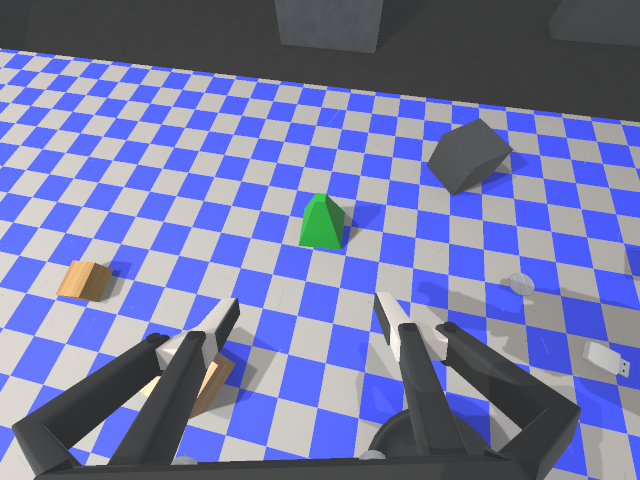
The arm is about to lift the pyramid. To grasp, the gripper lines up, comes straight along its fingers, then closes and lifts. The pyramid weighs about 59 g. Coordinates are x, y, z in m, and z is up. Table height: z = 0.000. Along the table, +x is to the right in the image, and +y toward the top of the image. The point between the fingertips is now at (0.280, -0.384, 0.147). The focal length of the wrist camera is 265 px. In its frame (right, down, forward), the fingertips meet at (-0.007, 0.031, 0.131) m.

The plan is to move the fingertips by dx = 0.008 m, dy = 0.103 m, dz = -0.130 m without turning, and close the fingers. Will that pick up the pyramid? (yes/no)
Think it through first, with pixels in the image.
Open fingertips: (294, 231) and (355, 228)
Their height above the table: 0.017 m
Way in: clear.
The fingers overlap it by 0.016 m from their tips.
Width at the pads: 0.041 m
Once gripped, the pads press on it about 15° from head-on.
Weight: about 59 g
Center of mass: (321, 220)
The pads can hold that.
Answer: yes
